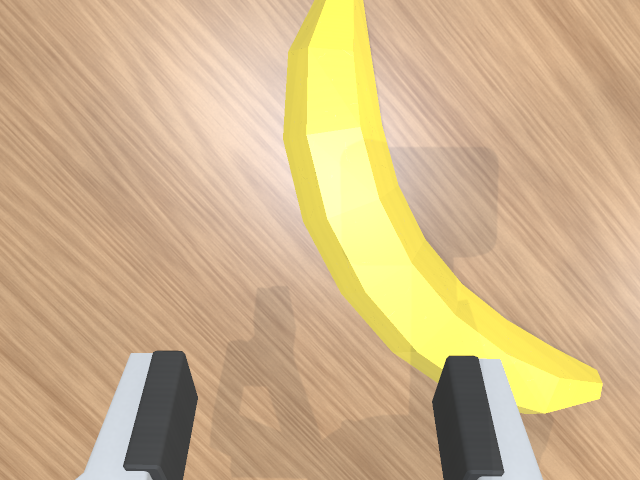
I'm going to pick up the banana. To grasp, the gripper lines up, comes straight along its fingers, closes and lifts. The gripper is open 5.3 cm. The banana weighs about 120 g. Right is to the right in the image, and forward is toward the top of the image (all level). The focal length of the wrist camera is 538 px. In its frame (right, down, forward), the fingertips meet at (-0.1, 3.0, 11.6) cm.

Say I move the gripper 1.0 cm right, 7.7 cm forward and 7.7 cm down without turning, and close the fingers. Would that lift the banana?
Yes.

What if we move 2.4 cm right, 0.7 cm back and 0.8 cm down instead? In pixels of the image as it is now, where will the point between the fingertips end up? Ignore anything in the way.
(421, 389)

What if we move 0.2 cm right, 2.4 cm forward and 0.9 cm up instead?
(324, 277)

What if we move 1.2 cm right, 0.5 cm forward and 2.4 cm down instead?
(364, 320)

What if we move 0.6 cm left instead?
(285, 377)
